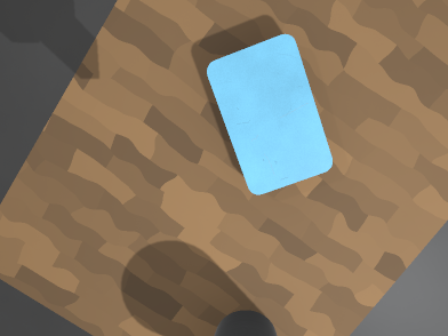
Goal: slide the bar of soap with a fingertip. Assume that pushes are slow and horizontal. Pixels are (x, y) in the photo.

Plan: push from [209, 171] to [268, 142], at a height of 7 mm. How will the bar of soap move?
It slides, and turns counterclockwise by about 15° (seen from above).

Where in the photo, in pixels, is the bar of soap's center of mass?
[270, 117]

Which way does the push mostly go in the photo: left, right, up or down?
right
